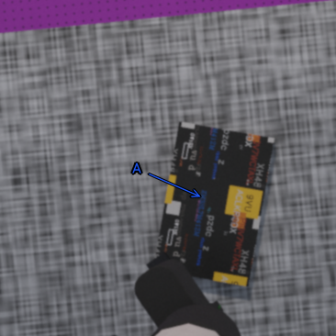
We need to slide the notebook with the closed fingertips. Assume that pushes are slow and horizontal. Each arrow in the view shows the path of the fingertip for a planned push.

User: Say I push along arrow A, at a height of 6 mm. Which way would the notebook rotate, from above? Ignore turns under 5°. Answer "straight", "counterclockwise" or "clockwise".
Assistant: straight
